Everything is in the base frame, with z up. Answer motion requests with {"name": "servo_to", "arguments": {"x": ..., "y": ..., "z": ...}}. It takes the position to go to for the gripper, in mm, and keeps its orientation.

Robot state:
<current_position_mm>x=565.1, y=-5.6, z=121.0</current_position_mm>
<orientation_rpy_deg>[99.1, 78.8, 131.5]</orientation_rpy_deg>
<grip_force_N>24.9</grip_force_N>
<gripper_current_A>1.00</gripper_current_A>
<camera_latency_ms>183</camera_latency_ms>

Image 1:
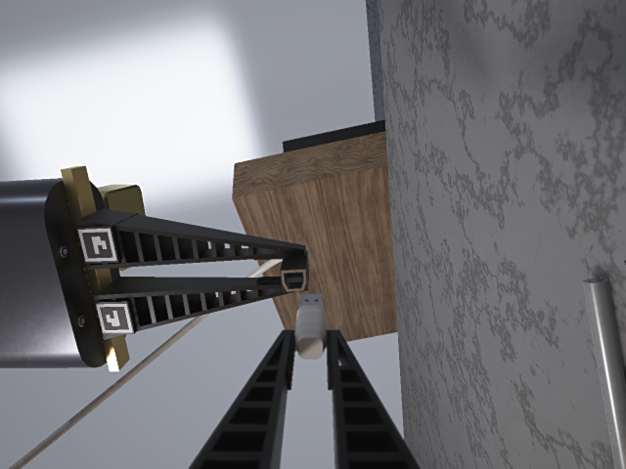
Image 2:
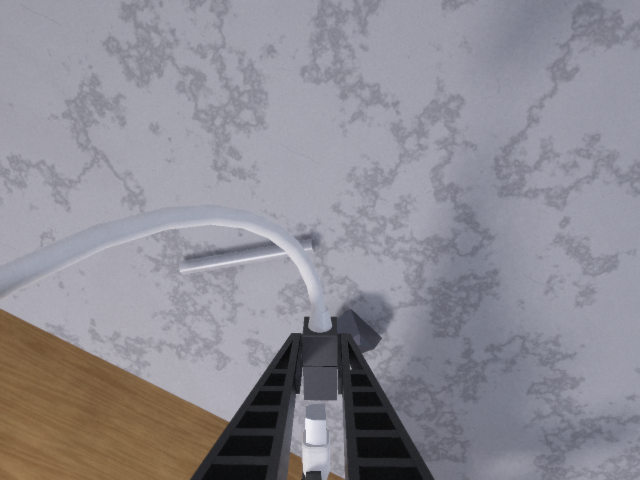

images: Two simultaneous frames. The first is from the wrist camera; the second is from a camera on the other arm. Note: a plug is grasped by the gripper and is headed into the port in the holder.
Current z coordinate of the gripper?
121.0
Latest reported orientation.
[99.1, 78.8, 131.5]
